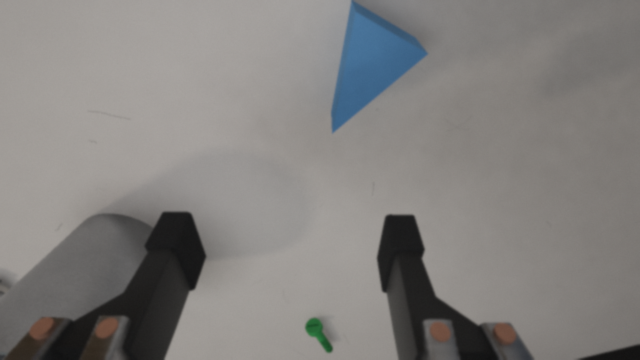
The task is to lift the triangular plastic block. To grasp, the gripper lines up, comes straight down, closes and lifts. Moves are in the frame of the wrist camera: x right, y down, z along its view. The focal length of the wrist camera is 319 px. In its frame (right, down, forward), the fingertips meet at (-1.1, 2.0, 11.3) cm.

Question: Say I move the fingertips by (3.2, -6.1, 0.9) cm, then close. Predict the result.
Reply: A finger catches its edge, and pushes it aside.

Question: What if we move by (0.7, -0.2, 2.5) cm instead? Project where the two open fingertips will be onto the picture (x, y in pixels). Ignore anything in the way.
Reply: (239, 220) and (386, 221)

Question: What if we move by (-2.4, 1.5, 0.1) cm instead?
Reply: (132, 277) and (311, 279)
